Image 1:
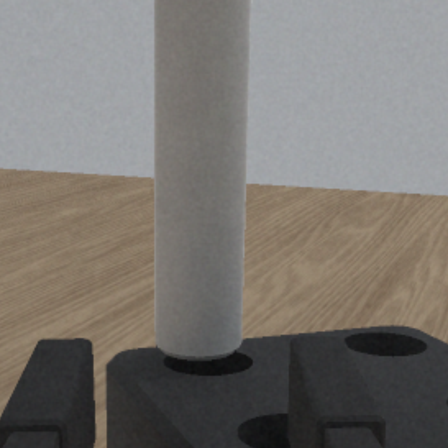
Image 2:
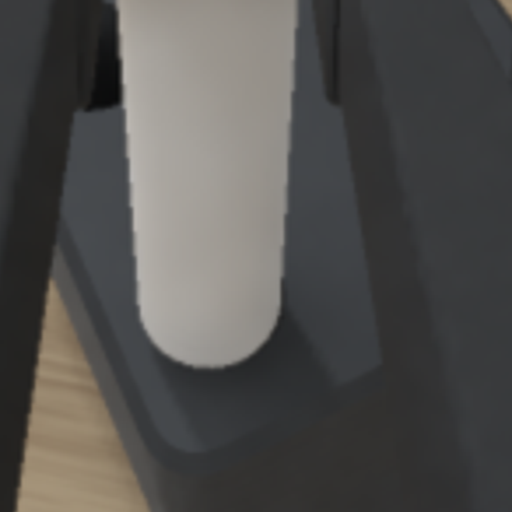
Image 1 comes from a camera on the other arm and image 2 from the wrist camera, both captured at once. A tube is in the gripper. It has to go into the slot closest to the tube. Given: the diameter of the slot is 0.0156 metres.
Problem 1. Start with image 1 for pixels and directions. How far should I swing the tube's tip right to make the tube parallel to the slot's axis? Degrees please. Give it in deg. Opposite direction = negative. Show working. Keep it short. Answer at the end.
Tip at (198, 346)
50 mm back along its center line: (202, 47)
If it were straight, that would be at (201, 46)
The difference has a component of 1.3 px right
At about 6.33 px/mm, that's 1.3 / 6.33 = 0.2 mm
Its rear end leans asin(0.2 / 50) = 0° that way
=> 0

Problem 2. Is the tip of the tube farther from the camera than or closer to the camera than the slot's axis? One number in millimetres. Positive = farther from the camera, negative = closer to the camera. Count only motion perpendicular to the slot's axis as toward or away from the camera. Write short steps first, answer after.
Image 1: tip at (198, 346), slot at (208, 361)
Image 2: tip at (209, 302), slot at (213, 297)
Let g be the gap along the axis, d the offset away from image 1's camera, and s the offset to the right in image 1
s ≈ -1.8 mm
In image 1 it looks 2.7 mm out along the axis: 0.95 g + 0.31 d = 2.7
In image 2 it looks -0.5 mm across the axis (right is positive): -1.0 d + 0.06 s = -0.5
Solving: g = 2.7 mm, d = 0.4 mm
=> 0.4

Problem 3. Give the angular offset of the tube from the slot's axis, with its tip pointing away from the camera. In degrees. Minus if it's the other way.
4

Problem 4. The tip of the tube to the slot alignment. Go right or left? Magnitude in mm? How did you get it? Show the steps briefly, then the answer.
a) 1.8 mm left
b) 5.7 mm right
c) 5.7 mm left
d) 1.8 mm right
Tip at (198, 346), slot at (208, 361)
Gap along the axis ≈ 2.7 mm
Pushed straight in, it lands at (197, 360)
Its miss has a component of 10.2 px left
Scale that way ≈ 5.76 px/mm
Offset = 10.2 / 5.76 = 1.8 mm
=> d
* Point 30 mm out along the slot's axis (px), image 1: (210, 188)
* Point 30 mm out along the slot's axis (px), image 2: (191, 155)
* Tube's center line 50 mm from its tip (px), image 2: (207, 32)
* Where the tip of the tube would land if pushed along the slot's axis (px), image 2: (211, 313)

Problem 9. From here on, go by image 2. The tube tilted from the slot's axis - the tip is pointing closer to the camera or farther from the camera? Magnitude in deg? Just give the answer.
0°

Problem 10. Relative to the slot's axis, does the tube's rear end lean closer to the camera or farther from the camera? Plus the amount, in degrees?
0°
